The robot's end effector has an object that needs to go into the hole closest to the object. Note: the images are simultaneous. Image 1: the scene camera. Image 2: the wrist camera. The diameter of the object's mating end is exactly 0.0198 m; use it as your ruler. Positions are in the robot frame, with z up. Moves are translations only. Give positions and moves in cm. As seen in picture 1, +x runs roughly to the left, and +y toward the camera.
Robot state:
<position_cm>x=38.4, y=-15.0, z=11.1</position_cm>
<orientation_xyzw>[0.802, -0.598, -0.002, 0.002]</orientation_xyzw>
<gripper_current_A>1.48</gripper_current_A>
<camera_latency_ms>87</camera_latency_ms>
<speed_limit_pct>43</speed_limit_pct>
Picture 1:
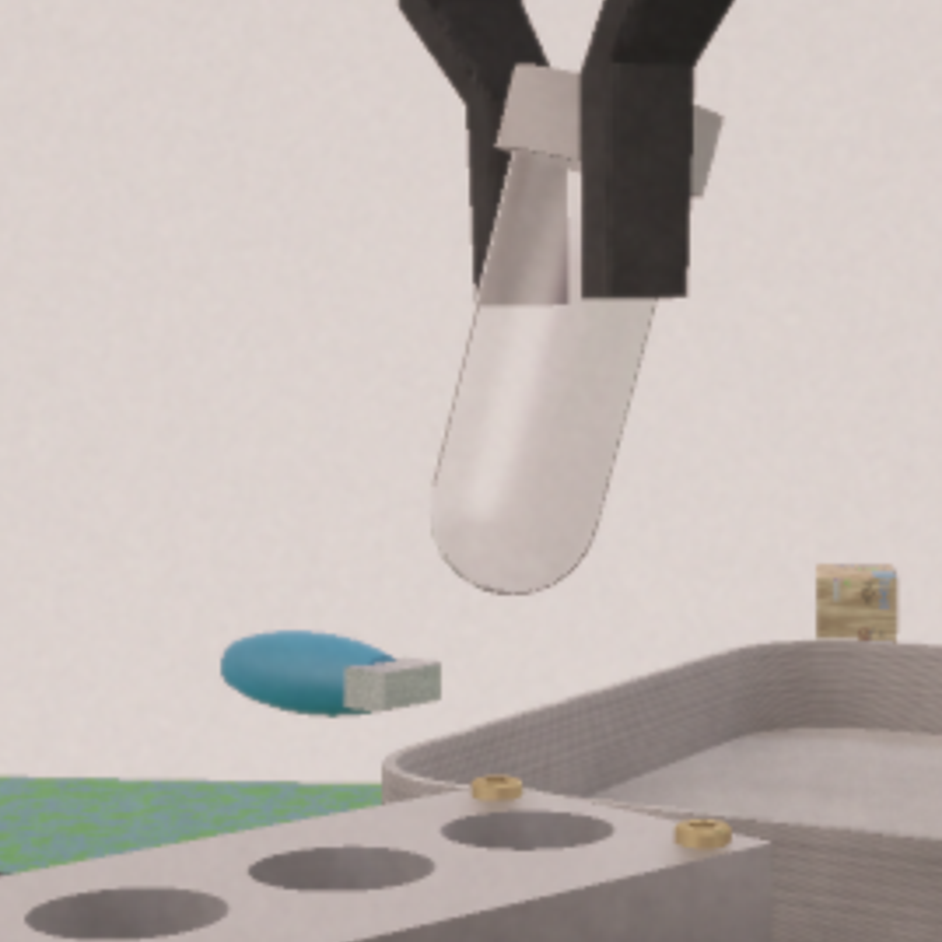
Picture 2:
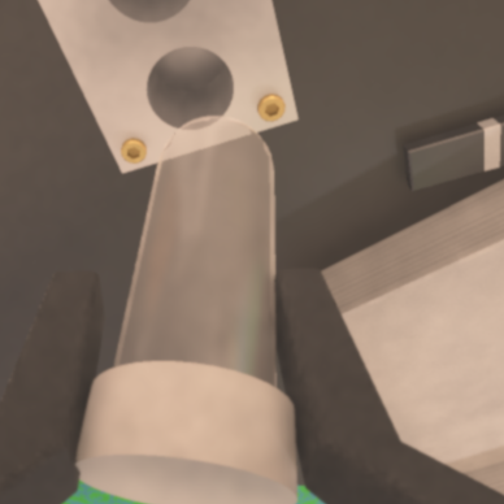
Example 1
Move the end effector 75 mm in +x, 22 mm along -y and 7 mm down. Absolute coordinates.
x=45.9, y=-17.2, z=10.4
